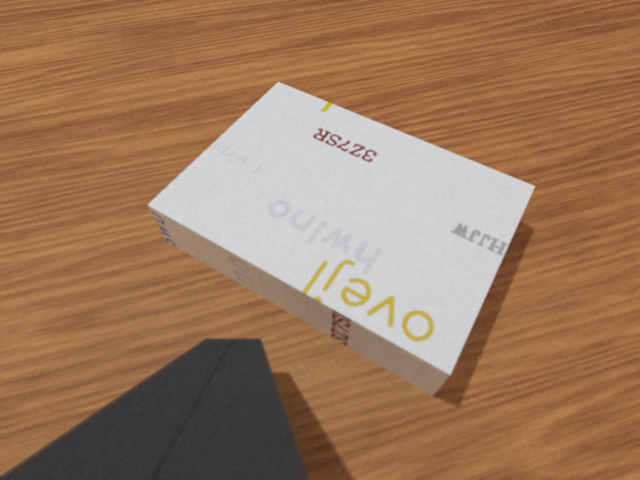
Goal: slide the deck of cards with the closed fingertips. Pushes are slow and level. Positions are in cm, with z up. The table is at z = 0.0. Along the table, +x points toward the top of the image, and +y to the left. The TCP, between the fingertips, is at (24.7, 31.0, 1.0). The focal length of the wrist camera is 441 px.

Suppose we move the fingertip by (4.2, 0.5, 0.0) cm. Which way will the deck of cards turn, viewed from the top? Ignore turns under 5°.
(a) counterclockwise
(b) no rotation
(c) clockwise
c

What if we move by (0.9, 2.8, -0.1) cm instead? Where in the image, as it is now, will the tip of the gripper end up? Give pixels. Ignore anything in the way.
(118, 328)
